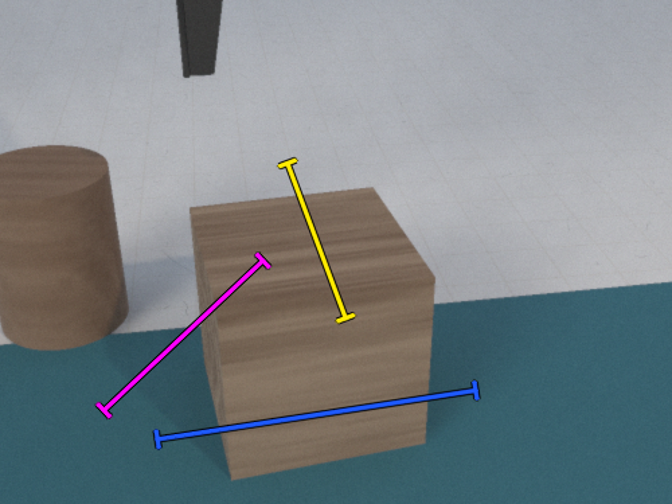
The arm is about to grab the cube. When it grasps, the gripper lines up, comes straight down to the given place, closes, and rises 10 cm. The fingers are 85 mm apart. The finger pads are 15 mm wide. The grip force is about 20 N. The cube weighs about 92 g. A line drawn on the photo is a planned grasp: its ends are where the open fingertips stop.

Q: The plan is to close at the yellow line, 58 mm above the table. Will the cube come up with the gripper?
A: No
